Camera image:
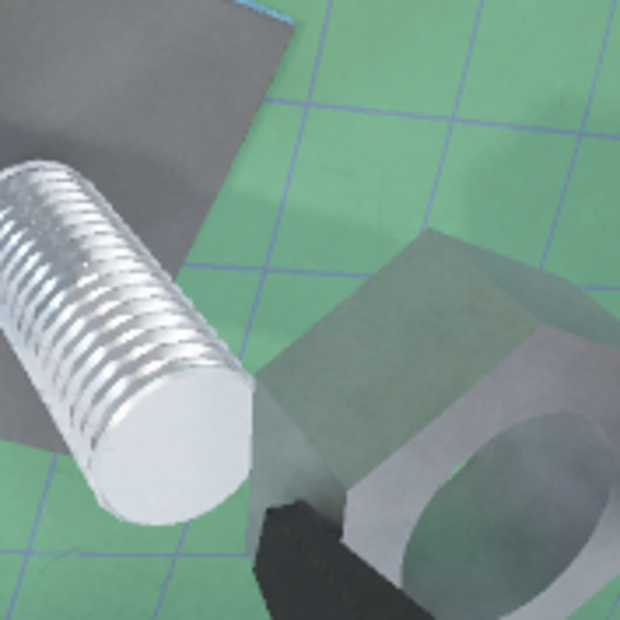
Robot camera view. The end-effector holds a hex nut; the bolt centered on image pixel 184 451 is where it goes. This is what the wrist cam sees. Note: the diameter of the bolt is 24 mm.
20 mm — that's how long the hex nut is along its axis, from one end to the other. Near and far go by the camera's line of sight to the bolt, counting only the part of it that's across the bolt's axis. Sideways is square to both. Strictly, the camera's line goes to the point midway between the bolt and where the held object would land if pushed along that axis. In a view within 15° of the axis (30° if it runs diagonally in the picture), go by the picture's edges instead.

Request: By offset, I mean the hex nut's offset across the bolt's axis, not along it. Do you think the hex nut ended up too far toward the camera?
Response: Yes

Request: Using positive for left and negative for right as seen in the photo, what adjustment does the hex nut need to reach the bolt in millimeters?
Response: +22 mm
